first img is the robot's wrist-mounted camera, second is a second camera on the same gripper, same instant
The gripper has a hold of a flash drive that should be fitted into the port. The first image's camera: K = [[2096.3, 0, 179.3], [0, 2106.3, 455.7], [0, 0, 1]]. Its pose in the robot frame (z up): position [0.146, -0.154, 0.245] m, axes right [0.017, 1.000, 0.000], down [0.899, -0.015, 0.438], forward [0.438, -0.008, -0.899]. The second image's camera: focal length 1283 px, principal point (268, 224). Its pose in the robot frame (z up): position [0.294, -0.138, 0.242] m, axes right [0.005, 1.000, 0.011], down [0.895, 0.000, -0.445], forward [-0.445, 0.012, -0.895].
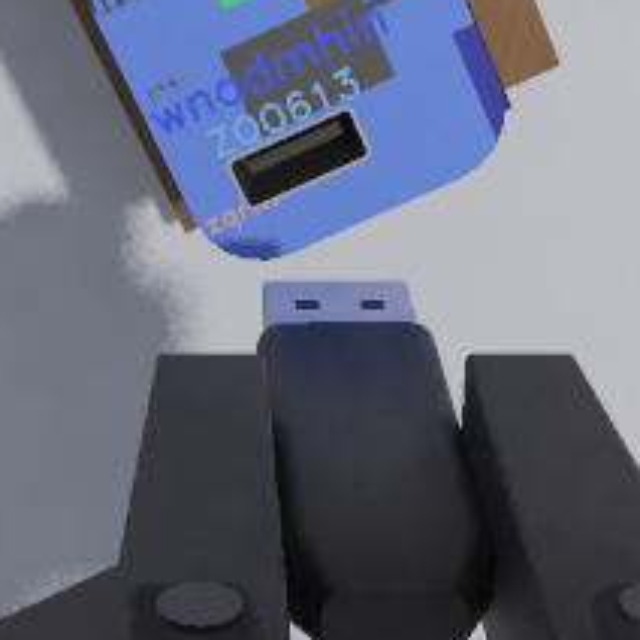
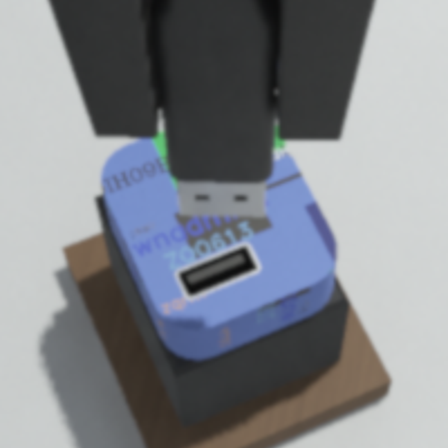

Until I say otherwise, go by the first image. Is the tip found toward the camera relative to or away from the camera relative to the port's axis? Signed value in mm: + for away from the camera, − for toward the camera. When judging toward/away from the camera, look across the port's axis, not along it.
3.2

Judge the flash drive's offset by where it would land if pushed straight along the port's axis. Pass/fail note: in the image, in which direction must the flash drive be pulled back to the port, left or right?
Left

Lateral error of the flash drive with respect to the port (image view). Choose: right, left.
Right

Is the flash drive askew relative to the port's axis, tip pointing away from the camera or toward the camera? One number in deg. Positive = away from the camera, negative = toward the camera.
0

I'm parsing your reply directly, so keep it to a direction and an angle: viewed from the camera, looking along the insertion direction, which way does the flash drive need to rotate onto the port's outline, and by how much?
counterclockwise 25°

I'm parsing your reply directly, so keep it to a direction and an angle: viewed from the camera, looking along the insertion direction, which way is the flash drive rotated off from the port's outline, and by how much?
clockwise 25°

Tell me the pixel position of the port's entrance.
(298, 158)

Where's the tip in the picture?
(334, 304)

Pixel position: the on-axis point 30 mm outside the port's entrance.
(317, 271)

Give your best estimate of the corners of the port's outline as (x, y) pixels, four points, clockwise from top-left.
(228, 163), (348, 109), (368, 154), (250, 207)

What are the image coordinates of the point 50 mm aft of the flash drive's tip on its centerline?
(390, 605)

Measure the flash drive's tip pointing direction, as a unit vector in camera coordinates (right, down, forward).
[0.00, -0.44, 0.90]

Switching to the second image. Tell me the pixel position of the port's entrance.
(217, 271)

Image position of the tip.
(222, 202)

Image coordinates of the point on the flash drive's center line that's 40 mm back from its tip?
(216, 39)

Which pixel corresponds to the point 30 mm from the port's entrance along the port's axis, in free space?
(212, 183)

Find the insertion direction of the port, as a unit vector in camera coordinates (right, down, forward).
[-0.01, 0.45, 0.90]

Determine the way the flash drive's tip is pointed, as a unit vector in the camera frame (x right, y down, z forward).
[-0.02, 0.44, 0.90]

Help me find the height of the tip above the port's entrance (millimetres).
29.9 mm

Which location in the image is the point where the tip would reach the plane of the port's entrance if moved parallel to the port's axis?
(226, 288)

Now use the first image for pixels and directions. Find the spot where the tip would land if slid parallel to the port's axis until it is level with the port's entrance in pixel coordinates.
(313, 188)
